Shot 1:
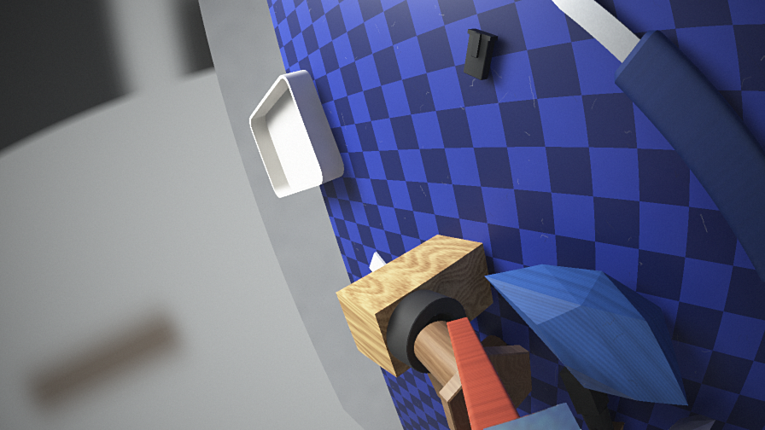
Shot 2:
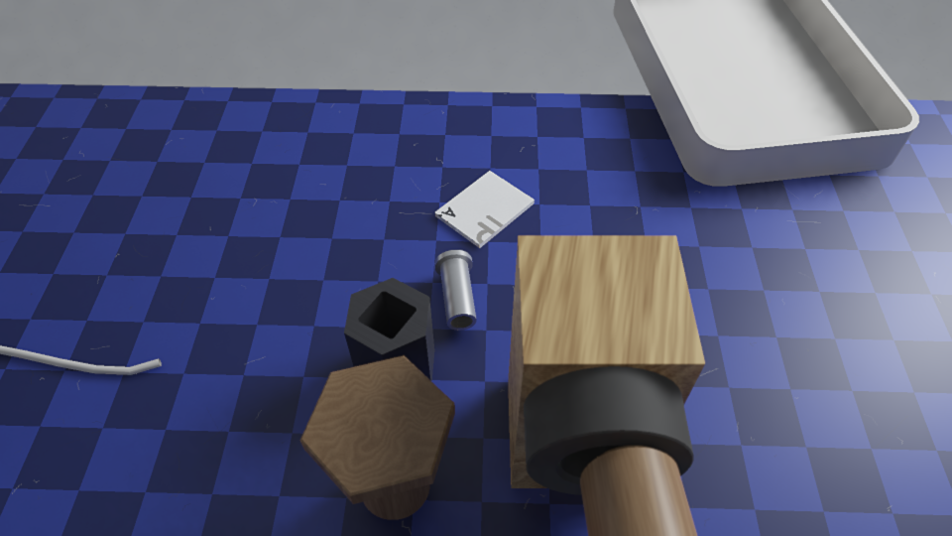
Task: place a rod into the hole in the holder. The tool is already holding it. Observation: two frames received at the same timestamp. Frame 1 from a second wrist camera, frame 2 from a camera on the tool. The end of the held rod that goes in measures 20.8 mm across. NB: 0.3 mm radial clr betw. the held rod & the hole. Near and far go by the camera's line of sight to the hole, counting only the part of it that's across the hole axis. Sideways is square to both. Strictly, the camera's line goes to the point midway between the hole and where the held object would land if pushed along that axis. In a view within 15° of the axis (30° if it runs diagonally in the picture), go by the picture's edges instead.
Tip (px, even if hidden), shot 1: (433, 340)
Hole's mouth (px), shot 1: (439, 336)
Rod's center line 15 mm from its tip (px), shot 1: (450, 356)
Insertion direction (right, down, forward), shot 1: [-0.57, -0.08, 0.82]
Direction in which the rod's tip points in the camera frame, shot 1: [-0.35, -0.16, 0.92]
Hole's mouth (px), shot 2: (608, 467)
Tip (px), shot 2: (627, 470)
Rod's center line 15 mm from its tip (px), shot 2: (641, 533)
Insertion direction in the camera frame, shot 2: [0.00, -0.80, 0.60]
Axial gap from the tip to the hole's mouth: 2.8 mm
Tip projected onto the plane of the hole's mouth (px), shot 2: (625, 457)
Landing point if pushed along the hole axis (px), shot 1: (429, 338)
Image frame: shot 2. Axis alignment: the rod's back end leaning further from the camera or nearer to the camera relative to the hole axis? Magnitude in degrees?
Nearer, 14 deg
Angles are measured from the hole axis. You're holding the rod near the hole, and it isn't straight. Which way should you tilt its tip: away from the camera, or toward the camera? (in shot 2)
toward
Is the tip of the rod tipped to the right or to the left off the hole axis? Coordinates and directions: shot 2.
Left
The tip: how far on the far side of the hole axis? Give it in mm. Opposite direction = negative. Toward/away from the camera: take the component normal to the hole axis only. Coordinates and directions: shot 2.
-4.7
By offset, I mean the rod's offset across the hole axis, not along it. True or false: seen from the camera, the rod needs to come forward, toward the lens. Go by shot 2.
False
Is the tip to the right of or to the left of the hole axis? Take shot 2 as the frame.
Right
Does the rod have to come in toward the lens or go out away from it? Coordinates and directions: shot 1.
out
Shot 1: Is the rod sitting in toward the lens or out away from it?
in
